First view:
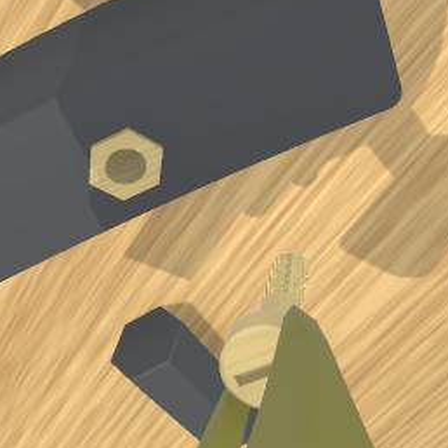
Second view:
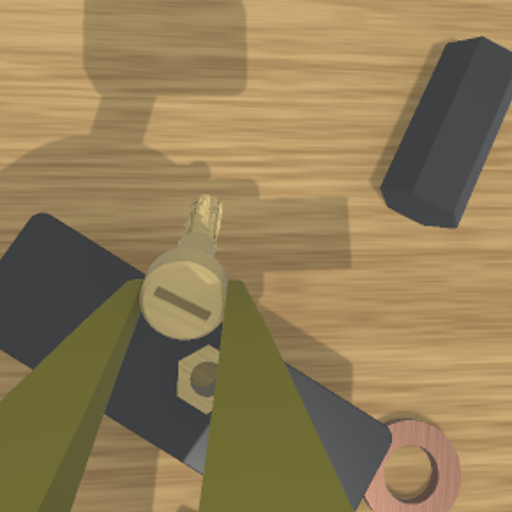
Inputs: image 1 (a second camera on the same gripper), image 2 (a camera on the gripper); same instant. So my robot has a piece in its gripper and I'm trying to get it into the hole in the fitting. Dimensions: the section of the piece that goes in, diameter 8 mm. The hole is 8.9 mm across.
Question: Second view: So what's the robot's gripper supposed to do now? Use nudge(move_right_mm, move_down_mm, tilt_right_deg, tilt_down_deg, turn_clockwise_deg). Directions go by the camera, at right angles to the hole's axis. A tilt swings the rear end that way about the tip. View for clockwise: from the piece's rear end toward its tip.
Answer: nudge(1.3, 42.0, 7, -30, 0)
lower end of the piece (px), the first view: (290, 267)
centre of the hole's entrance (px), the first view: (125, 166)
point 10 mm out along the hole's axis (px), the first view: (128, 194)
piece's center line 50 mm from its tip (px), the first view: (266, 368)
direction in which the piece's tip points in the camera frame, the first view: [0.00, -0.35, 0.94]
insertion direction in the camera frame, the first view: [-0.31, -0.68, 0.67]
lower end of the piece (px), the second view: (206, 209)
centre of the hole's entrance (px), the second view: (207, 379)
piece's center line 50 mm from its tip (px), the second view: (183, 301)
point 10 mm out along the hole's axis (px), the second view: (209, 382)
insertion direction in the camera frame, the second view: [-0.13, 0.16, 0.98]
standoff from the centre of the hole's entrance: 11 mm
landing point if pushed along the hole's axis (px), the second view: (204, 217)
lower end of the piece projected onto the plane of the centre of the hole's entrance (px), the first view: (279, 236)
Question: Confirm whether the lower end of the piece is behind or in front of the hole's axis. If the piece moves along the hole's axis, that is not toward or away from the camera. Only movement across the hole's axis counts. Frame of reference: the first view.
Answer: behind
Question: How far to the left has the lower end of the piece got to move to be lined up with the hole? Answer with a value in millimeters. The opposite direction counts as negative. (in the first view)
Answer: 29
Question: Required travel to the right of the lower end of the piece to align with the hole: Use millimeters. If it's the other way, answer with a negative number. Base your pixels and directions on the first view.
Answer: -29
